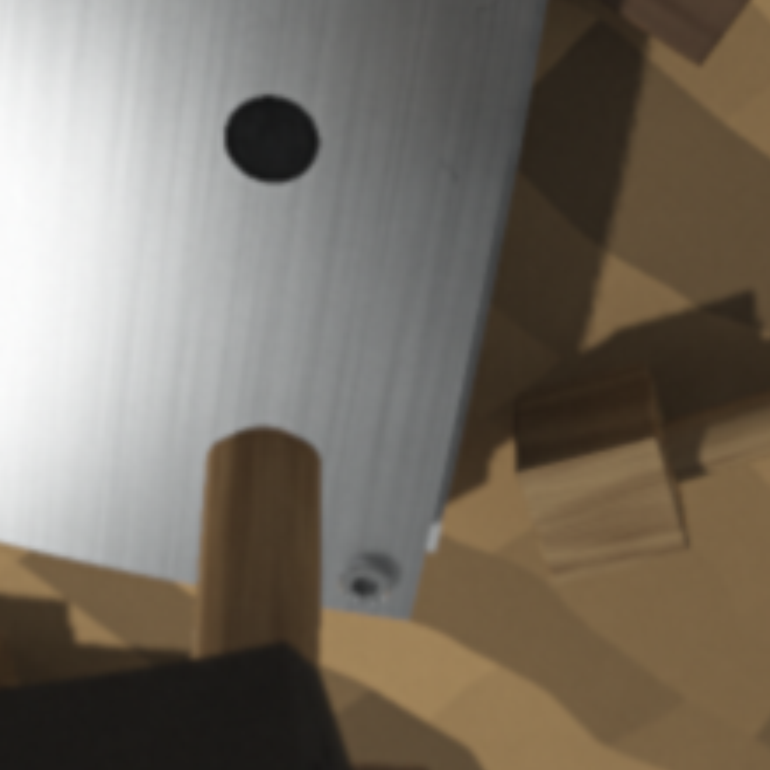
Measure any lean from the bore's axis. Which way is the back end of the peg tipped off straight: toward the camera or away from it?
The back end is tipped away from the camera.
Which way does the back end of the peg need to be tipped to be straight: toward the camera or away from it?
The back end needs to be tipped toward the camera.
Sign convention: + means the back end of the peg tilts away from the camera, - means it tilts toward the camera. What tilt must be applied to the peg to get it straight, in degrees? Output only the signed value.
-18
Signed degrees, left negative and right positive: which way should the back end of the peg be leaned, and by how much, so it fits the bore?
-11°
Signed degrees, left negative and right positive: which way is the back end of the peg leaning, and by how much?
+11°
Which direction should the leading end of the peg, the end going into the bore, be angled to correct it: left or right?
right
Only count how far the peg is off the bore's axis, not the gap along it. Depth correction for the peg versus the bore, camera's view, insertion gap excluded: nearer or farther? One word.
nearer
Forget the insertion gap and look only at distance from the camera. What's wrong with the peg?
Too far from the camera.
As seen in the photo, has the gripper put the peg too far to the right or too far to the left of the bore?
It has put it too far to the right.
